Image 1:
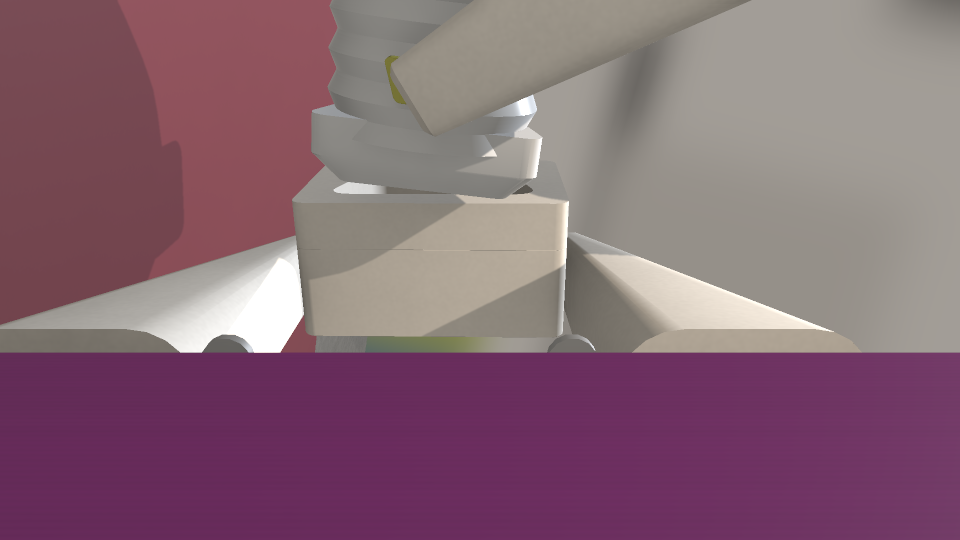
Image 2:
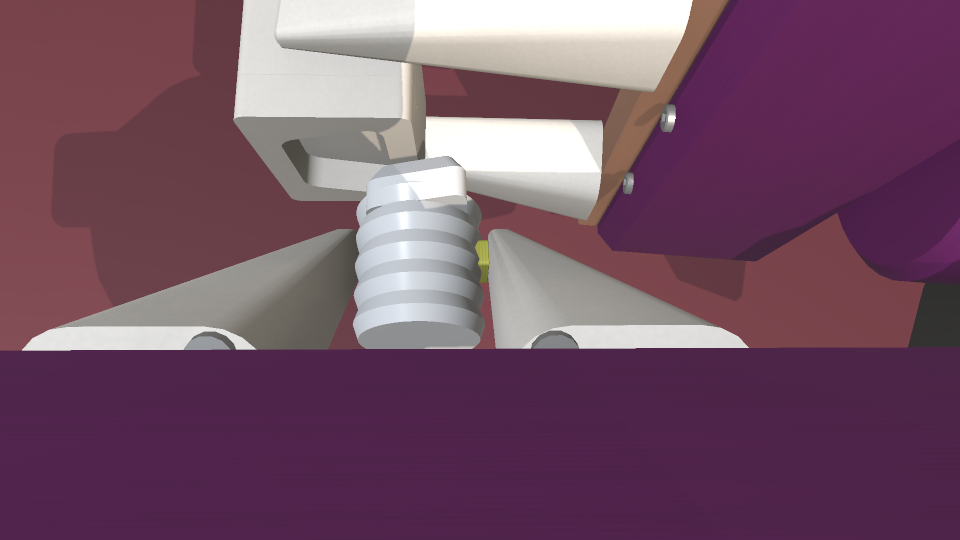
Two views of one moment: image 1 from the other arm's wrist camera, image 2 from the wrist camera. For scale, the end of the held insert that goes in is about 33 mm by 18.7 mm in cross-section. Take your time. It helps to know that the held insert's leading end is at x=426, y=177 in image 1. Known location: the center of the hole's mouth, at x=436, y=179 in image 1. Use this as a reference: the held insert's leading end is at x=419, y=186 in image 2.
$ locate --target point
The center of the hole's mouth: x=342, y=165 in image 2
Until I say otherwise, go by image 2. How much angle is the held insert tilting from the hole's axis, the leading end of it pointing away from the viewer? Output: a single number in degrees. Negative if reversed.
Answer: 7
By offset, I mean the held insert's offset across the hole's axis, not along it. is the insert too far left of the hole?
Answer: no
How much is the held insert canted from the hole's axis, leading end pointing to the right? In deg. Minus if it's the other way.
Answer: -1
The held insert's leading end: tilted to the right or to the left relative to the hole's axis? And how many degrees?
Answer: Left, 1 degree
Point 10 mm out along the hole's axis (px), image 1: x=435, y=123
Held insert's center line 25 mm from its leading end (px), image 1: x=440, y=9
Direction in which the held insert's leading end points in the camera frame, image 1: [-0.11, 0.91, 0.39]
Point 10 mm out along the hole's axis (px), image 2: x=340, y=212
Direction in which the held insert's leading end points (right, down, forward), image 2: [-0.03, -0.94, 0.33]
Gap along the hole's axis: 4 mm
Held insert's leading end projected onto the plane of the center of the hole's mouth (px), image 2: x=419, y=166
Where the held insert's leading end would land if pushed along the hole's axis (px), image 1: x=427, y=203
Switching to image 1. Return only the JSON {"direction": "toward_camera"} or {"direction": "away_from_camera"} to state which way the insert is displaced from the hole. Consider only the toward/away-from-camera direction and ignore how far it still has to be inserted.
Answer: {"direction": "toward_camera"}
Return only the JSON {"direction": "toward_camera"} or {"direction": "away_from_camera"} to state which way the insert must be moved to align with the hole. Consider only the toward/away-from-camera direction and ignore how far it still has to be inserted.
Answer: {"direction": "away_from_camera"}
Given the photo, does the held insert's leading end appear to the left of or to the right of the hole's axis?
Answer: Left
